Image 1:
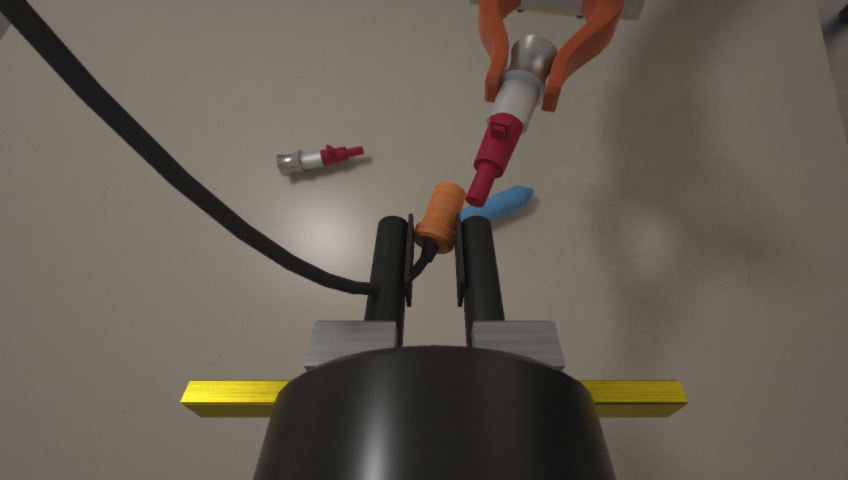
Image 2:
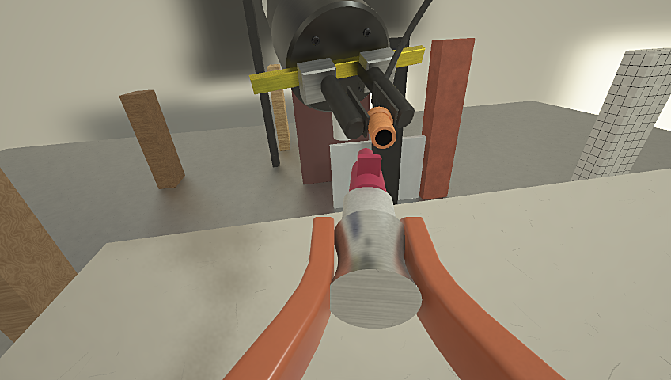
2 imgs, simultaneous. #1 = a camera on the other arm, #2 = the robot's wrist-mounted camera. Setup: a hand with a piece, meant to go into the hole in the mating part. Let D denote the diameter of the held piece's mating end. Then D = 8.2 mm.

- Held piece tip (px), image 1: x=474, y=202
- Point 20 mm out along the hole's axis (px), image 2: x=390, y=157
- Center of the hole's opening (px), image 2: x=383, y=137
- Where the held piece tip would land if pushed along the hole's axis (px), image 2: x=365, y=152
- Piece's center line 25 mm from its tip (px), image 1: x=494, y=153
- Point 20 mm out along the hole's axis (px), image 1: x=465, y=151
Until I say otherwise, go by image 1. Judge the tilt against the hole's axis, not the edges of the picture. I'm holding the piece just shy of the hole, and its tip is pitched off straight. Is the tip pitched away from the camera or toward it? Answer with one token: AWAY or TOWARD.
AWAY
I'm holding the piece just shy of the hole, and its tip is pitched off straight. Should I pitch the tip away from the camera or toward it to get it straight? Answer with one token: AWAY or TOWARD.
TOWARD
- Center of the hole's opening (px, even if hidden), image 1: x=451, y=191
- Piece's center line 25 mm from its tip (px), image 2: x=366, y=180
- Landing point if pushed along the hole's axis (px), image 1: x=472, y=207
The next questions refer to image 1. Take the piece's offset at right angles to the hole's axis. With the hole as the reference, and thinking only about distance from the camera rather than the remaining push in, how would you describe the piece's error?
Further from the camera than the target
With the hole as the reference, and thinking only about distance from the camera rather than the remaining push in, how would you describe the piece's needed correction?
Closer to the camera
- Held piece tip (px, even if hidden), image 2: x=365, y=155
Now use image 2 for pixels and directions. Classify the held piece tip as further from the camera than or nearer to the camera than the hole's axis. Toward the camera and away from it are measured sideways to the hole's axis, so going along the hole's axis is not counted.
Further
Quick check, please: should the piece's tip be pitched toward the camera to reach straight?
Yes
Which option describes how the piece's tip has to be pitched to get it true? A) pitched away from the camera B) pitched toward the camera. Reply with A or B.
B
